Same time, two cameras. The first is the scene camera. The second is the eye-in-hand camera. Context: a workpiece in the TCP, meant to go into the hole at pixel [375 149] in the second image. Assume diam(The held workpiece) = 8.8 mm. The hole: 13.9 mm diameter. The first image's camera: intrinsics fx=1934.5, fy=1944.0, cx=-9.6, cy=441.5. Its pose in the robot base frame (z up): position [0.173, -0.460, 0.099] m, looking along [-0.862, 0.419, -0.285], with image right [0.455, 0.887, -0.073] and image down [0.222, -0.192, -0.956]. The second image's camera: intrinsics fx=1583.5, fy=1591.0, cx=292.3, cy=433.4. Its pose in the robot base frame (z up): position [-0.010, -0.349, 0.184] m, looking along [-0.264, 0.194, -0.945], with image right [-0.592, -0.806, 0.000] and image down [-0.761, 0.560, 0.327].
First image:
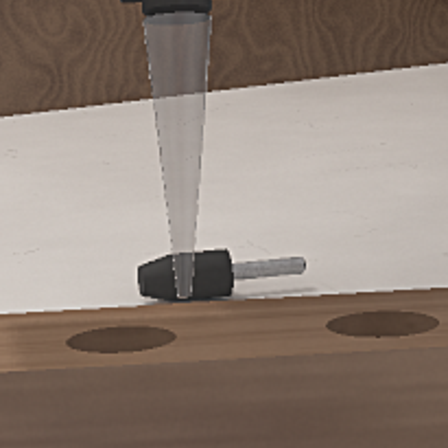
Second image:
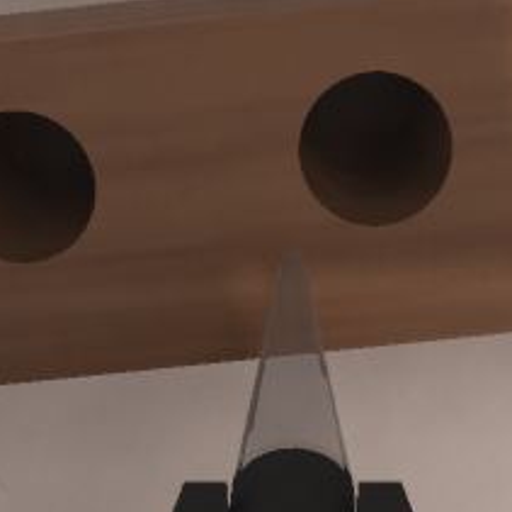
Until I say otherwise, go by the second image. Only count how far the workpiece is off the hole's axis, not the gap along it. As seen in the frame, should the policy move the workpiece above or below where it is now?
Above

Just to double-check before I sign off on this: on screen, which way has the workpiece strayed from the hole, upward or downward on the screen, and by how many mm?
Downward, 9.1 mm

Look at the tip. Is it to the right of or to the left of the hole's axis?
left

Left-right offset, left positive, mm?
7.5 mm

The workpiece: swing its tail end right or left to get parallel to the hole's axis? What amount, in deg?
0.0 degrees

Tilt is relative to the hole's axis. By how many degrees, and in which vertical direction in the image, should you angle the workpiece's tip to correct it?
15.1° down
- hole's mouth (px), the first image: [121, 339]
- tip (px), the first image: [184, 296]
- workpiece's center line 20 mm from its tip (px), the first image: [180, 140]
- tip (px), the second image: [292, 256]
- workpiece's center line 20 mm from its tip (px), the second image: [292, 375]
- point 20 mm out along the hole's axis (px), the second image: [388, 190]
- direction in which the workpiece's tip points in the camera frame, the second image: [0.00, -0.56, 0.83]
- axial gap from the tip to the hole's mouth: 3.1 mm
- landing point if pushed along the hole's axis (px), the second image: [292, 249]
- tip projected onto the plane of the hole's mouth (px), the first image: [185, 320]
